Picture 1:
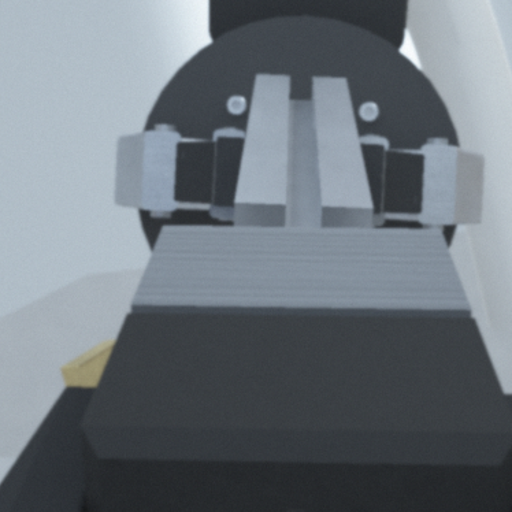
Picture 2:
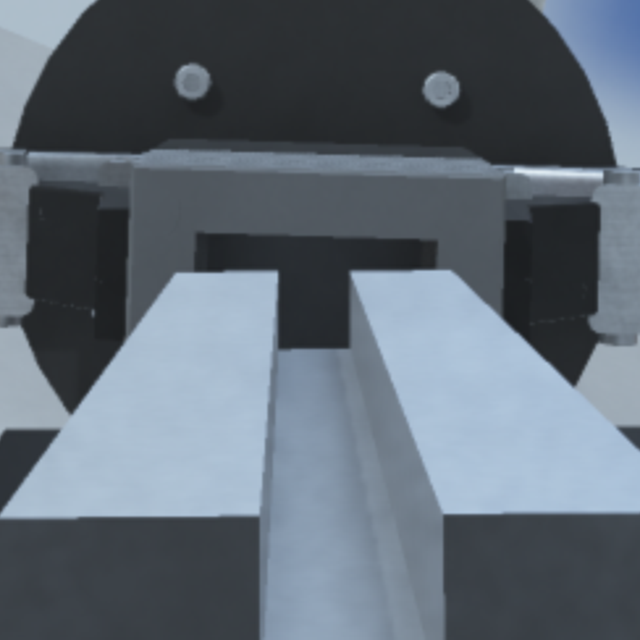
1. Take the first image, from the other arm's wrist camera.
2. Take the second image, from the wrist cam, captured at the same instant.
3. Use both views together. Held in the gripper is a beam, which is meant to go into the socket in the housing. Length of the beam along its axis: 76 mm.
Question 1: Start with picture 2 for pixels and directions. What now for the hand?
Swing the beam's rear end 2 deg down in the image, pivoting on its tip. Twist it 2 deg clockwise, as seen from its rear end. Then guide it straight in.
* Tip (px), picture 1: (300, 267)
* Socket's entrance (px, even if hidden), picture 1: (300, 348)
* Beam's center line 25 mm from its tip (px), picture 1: (300, 203)
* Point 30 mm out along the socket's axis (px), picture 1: (301, 252)
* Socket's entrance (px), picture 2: (312, 357)
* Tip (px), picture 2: (314, 410)
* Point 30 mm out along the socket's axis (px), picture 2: (313, 437)
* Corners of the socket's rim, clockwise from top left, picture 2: (195, 232), (437, 239), (430, 483), (187, 476)
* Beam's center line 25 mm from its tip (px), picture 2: (321, 485)
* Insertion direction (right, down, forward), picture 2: [0.00, 0.02, 1.00]
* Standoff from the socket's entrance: 23.4 mm
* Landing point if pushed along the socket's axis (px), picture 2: (314, 353)
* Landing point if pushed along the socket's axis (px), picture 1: (299, 345)
